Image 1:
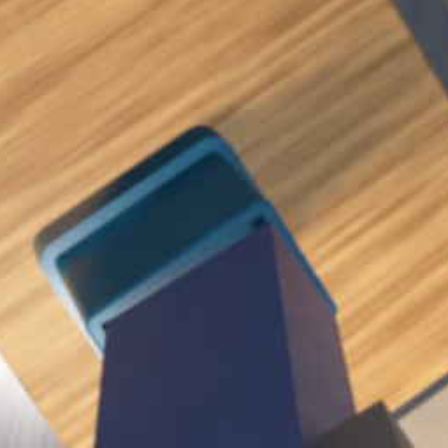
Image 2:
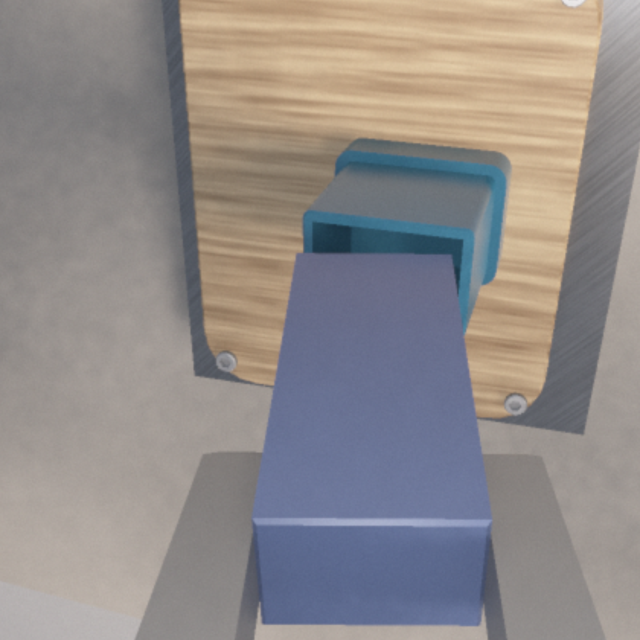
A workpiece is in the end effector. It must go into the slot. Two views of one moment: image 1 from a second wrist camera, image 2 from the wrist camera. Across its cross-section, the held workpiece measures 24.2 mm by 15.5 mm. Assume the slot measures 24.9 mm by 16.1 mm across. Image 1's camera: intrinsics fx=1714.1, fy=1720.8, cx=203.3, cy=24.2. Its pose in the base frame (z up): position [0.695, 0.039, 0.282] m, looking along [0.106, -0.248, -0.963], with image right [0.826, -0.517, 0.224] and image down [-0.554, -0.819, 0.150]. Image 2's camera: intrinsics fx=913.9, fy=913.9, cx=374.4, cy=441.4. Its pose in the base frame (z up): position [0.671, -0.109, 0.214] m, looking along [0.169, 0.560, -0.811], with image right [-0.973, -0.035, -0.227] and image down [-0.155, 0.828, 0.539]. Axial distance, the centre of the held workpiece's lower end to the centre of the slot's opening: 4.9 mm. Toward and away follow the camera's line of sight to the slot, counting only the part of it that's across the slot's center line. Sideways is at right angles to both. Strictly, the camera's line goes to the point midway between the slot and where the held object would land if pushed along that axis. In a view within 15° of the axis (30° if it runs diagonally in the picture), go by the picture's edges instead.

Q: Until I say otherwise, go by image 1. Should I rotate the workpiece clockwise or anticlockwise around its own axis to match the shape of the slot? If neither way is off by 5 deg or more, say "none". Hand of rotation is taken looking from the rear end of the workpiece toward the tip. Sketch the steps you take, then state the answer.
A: Across its tip, its midline runs from [143, 365] to [300, 271]
Matched to the slot, that would run from [142, 364] to [301, 272]
So it's rolled about 1° anticlockwise
=> none
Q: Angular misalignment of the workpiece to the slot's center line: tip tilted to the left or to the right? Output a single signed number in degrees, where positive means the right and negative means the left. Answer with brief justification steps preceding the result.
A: Tip at [221, 318]
30 mm back along its center line: [227, 432]
If it were straight, that would be at [286, 406]
The difference has a component of 56.8 px to the left
At about 8.98 px/mm, that's 56.8 / 8.98 = 6.3 mm
Its rear end leans asin(6.3 / 30) = 12° that way, so its tip points to the right
=> 12
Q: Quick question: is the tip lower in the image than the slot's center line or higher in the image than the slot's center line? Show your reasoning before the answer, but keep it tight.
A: Tip at [221, 318], slot at [214, 318]
Gap along the axis ≈ 4.9 mm
Pushed straight in, it lands at [212, 306]
Its miss has a component of 12.3 px toward the top of the picture
Scale that way ≈ 7.55 px/mm
Offset = 12.3 / 7.55 = 1.6 mm
=> Higher
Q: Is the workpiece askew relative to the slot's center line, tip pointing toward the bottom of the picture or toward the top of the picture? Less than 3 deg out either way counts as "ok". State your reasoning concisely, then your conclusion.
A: Tip at [221, 318]
30 mm back along its center line: [227, 432]
If it were straight, that would be at [286, 406]
The difference has a component of 23.6 px toward the bottom of the picture
At about 8.84 px/mm, that's 23.6 / 8.84 = 2.7 mm
Its rear end leans asin(2.7 / 30) = 5° that way, so its tip points toward the top of the picture
=> Up
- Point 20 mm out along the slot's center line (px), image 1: [253, 372]
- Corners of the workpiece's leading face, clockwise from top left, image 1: [112, 320], [269, 224], [331, 316], [175, 410]
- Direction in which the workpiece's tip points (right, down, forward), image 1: [-0.01, -0.24, 0.97]
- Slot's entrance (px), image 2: [384, 277]
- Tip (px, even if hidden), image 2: [373, 297]
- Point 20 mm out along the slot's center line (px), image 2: [355, 330]
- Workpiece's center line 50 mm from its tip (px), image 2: [372, 493]
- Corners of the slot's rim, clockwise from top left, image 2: [312, 221], [463, 239], [455, 331], [312, 311]
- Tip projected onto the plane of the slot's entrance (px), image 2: [380, 284]
